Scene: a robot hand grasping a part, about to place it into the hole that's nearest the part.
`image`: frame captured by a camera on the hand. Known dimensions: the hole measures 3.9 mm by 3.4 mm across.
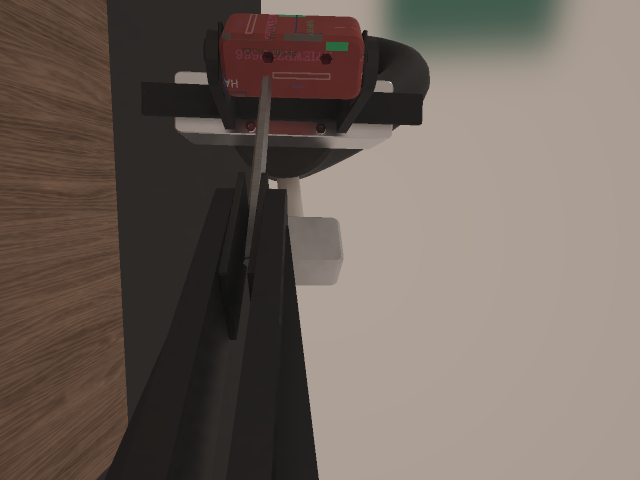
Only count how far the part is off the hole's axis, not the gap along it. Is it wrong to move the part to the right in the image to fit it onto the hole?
Yes
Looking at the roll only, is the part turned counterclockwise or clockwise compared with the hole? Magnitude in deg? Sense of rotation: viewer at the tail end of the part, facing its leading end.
counterclockwise, 6 degrees
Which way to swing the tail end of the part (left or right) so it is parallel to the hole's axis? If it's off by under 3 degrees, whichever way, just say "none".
none
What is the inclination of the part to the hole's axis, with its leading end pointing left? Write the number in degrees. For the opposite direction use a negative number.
2
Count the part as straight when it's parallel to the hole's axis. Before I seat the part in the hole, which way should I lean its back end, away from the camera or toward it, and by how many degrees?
Toward the camera, by 5 degrees.
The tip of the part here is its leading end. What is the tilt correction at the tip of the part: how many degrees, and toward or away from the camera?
5° away from the camera
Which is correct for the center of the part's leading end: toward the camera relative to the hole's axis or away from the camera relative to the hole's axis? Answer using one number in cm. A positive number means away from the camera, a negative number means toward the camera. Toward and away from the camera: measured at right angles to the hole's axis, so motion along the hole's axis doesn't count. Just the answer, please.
0.4
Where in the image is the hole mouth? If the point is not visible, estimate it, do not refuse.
(267, 57)
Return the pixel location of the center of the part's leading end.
(266, 79)
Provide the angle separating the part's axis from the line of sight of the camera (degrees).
29 degrees
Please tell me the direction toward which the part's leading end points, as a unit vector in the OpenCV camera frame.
[-0.03, -0.74, 0.67]
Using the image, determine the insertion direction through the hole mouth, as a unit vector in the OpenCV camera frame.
[-0.02, -0.68, 0.74]
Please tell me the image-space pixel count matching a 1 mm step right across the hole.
3.3
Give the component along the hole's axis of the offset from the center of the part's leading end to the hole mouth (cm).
0.8 cm
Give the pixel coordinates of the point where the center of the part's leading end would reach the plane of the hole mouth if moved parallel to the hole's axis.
(268, 69)
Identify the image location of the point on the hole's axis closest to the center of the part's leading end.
(266, 67)
